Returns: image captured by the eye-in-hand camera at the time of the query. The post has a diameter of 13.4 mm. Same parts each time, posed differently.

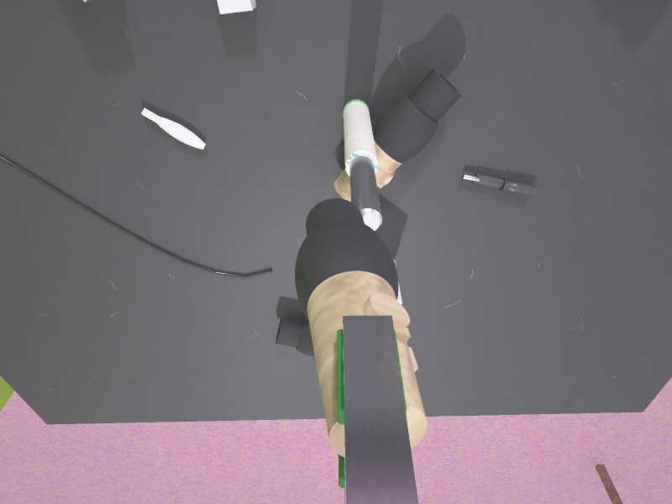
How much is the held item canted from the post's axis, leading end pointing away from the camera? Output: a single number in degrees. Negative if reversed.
+4
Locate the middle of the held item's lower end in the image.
(334, 223)

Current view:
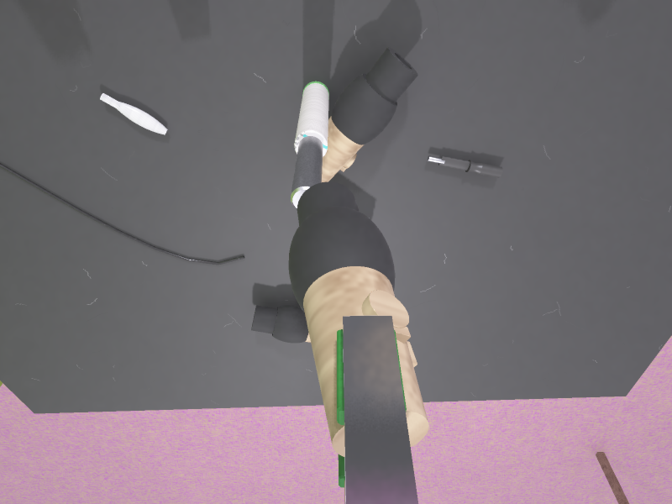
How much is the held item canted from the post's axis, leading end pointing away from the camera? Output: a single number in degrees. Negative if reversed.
+1
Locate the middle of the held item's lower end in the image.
(326, 207)
